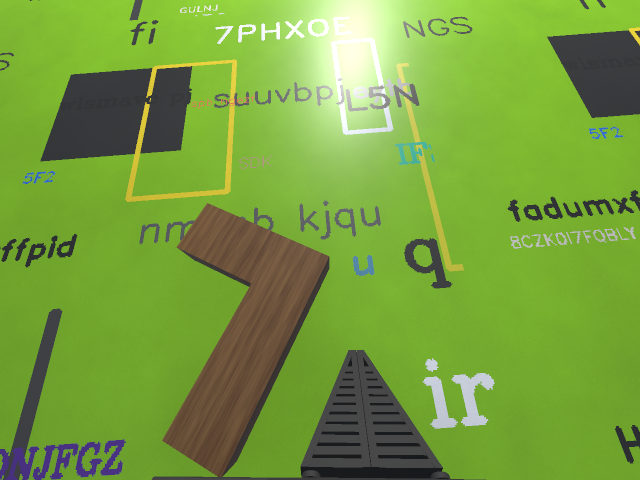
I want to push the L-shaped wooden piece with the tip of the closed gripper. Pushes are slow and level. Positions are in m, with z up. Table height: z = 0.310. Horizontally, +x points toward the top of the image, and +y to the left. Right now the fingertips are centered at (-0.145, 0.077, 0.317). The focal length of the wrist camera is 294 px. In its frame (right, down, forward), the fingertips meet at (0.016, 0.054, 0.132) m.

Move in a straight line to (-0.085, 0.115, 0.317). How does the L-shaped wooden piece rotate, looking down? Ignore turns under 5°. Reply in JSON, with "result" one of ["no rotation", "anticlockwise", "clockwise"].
{"result": "anticlockwise"}
